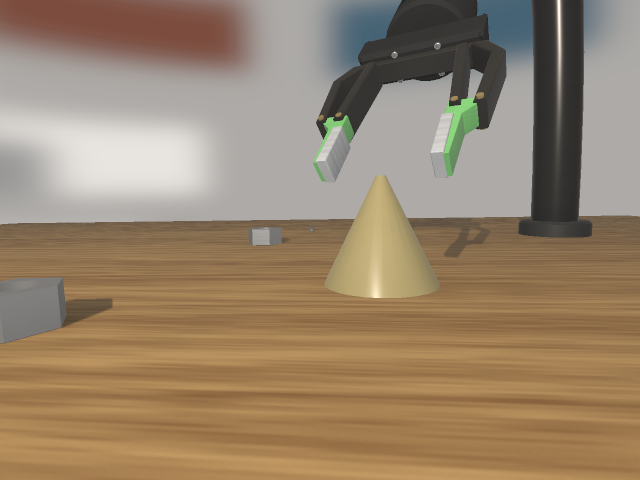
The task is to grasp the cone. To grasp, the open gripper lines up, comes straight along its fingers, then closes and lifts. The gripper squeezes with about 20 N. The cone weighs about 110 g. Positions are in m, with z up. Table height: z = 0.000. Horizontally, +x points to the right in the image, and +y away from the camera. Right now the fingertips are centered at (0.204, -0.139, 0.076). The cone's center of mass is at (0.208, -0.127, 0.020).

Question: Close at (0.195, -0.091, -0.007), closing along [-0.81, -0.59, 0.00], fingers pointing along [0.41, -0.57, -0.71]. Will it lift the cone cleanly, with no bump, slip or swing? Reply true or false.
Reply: false
